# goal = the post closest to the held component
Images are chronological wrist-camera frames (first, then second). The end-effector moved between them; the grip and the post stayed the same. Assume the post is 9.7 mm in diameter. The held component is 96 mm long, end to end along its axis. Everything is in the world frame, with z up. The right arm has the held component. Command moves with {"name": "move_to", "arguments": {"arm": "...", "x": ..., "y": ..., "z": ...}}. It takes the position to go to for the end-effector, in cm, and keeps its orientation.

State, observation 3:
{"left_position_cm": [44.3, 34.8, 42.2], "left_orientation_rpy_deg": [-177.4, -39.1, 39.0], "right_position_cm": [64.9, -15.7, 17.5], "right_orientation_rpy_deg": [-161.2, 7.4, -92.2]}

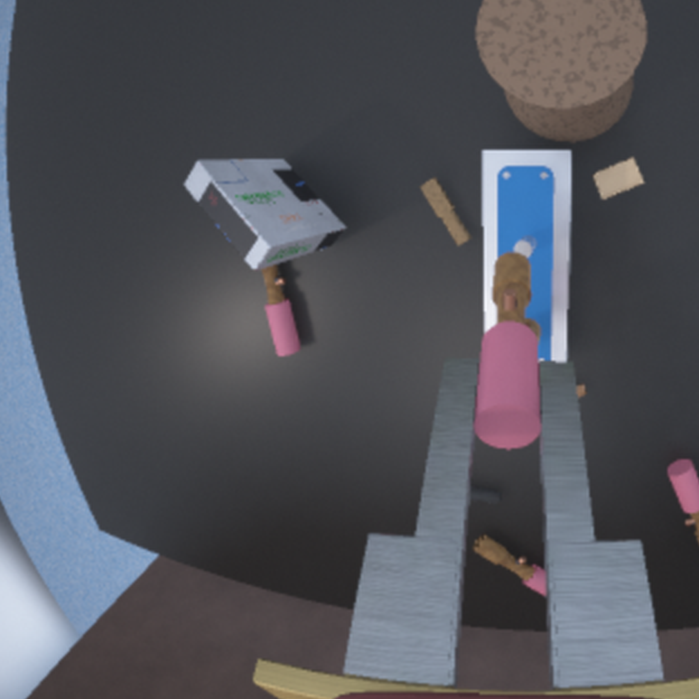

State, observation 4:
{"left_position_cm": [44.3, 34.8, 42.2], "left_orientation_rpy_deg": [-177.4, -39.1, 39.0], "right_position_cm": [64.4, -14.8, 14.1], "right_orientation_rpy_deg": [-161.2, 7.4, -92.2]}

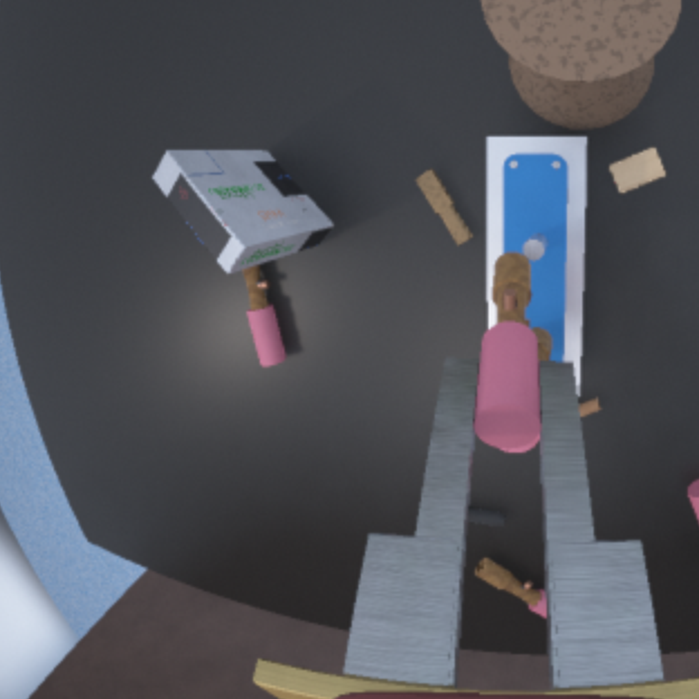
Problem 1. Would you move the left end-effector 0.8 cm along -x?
{"name": "move_to", "arguments": {"arm": "left", "x": 43.5, "y": 34.8, "z": 42.2}}
